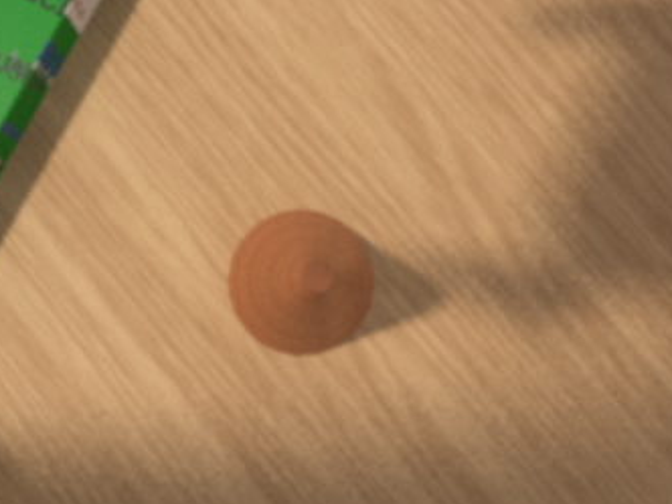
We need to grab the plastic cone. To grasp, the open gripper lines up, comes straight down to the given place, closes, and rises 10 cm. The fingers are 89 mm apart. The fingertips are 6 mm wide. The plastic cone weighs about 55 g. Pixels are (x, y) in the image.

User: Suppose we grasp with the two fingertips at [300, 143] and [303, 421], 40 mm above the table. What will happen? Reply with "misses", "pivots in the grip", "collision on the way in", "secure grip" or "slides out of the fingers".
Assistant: secure grip
